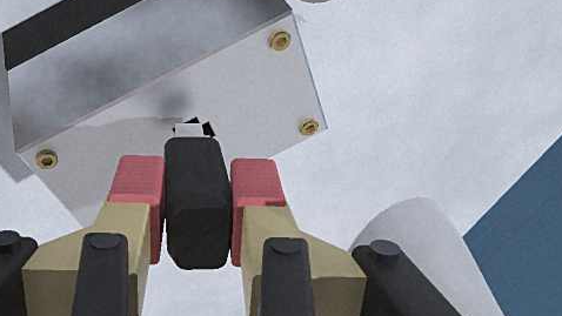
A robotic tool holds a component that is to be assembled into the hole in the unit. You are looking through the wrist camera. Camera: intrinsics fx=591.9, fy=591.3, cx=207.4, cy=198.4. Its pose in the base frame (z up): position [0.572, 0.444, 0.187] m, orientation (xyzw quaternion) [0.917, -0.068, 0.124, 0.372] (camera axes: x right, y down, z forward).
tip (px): [187, 144]
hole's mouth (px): [192, 138]
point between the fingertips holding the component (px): [197, 188]
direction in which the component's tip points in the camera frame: [-0.09, -0.48, 0.87]
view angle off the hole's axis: 40°
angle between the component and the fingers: 5°
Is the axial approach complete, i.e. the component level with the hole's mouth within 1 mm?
no
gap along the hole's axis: 0.80 cm
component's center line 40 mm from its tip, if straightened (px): [237, 261]
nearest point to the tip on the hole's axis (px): [200, 156]
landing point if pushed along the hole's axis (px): [180, 126]
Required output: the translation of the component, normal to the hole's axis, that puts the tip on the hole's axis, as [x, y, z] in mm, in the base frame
[3.2, -4.8, 0.0]
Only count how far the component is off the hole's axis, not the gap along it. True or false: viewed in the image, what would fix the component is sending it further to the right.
True
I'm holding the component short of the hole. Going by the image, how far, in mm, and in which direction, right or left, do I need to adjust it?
1.8 mm, right
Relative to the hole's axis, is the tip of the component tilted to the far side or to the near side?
far side
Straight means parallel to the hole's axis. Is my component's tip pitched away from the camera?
Yes.
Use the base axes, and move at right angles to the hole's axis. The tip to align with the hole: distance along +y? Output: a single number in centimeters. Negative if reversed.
-0.48
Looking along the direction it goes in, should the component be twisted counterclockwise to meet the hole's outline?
Yes.
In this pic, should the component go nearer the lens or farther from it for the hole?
Farther
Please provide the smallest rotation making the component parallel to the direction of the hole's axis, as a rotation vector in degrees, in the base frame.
[16, 10, 0]
